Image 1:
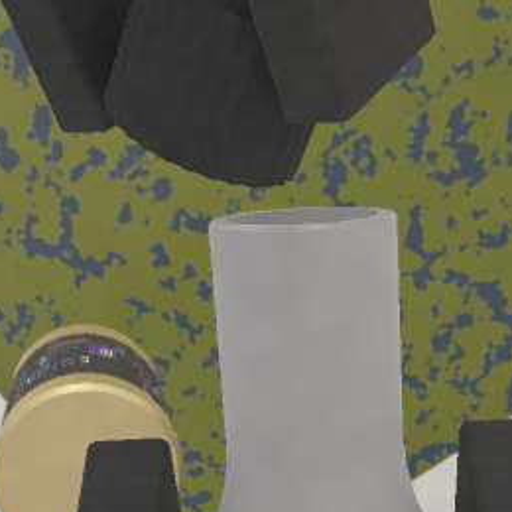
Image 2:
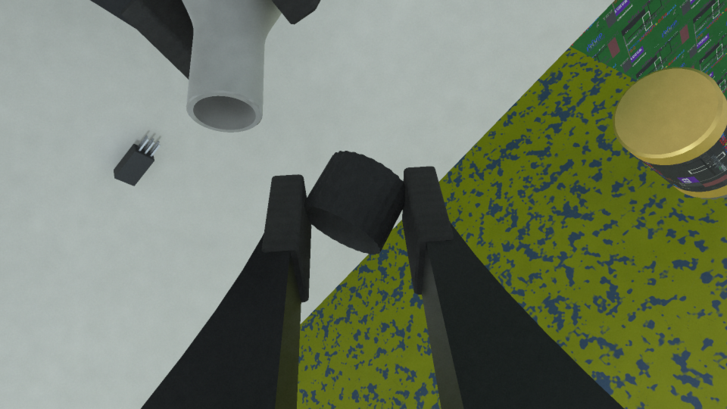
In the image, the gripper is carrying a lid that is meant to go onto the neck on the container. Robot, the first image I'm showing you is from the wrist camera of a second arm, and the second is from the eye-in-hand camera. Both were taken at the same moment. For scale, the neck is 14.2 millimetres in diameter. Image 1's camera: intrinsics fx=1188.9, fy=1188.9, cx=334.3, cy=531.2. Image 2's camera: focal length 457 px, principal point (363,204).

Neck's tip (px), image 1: (302,216)
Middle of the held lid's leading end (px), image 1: (202,134)
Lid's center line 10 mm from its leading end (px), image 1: (235,37)
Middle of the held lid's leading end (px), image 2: (369,177)
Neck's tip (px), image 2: (225,113)
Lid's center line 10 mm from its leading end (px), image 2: (349,213)
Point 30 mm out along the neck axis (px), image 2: (215,265)
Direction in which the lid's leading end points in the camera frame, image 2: [0.46, -0.83, 0.33]
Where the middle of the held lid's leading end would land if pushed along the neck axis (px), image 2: (368,157)
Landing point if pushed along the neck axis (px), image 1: (206,189)
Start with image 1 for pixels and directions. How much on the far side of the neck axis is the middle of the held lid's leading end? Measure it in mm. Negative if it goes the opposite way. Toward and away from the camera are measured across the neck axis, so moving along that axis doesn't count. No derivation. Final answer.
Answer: 34.0
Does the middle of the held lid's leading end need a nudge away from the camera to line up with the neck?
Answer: No
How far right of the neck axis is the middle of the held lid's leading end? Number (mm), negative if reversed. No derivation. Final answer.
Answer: -8.1
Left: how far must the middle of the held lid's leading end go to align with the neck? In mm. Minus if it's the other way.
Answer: -8.1
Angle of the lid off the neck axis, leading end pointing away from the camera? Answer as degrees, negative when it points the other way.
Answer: 20
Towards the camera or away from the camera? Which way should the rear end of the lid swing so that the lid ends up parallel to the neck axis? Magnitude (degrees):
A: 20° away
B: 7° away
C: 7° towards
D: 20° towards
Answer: A
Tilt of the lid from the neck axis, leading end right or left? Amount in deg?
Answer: Left, 23°
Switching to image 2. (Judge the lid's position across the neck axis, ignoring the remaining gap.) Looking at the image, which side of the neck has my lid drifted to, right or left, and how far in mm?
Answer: Right, 30.2 mm
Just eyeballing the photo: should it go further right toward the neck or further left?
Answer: It should go further left.
